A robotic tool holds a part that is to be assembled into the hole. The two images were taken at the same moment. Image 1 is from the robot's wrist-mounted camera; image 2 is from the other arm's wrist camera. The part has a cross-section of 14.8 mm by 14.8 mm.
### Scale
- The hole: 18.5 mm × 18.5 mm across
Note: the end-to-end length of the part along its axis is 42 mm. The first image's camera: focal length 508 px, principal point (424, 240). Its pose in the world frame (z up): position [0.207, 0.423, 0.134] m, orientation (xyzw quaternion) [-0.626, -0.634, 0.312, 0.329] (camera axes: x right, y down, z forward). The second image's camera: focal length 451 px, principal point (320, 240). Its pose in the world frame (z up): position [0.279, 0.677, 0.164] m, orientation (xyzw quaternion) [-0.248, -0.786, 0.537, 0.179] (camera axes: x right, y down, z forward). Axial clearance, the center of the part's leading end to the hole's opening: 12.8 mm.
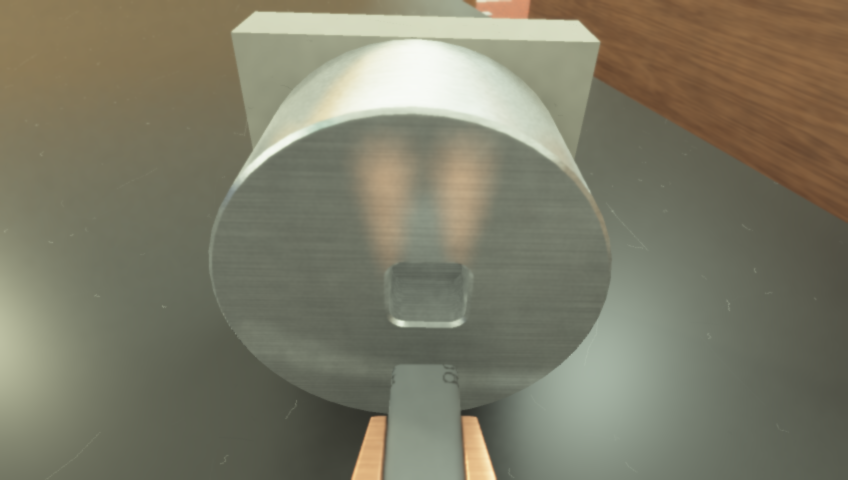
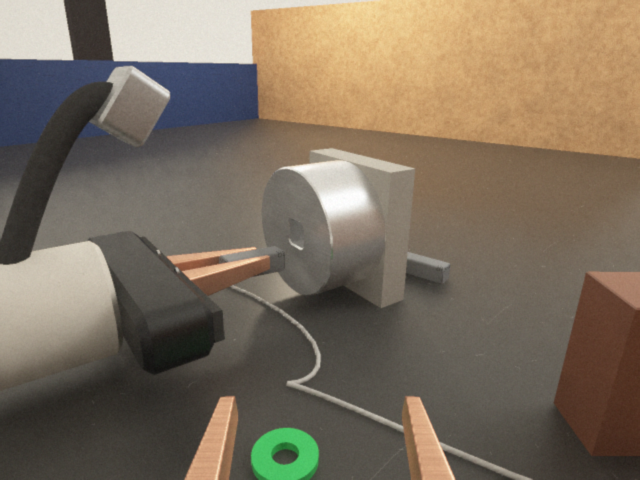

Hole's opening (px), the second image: (295, 233)
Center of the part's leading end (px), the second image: (280, 258)
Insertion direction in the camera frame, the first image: [0.00, -0.59, 0.81]
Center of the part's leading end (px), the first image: (425, 384)
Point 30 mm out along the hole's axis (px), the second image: (257, 242)
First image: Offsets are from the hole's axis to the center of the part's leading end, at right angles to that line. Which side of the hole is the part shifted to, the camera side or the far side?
The far side, 15.8 mm.
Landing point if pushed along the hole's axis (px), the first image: (425, 342)
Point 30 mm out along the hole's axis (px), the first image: (429, 406)
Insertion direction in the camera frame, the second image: [0.81, -0.20, 0.55]
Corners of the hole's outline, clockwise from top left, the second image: (288, 217), (303, 224), (303, 250), (288, 241)
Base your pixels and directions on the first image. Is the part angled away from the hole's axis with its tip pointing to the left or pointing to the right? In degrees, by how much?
Right, 1°
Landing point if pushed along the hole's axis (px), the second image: (295, 254)
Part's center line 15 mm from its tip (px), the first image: (424, 441)
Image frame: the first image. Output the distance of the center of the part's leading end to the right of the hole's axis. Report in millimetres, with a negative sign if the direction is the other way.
-0.8
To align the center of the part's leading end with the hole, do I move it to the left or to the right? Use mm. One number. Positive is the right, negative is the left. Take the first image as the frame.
+0.8
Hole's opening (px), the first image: (428, 296)
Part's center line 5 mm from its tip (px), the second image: (273, 259)
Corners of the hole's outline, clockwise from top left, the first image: (387, 264), (471, 266), (464, 325), (388, 323)
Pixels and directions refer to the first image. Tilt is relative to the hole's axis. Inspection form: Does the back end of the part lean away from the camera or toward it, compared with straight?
The back end leans 3° toward the camera.
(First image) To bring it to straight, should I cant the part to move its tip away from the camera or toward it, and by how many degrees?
Tip toward the camera, 3°
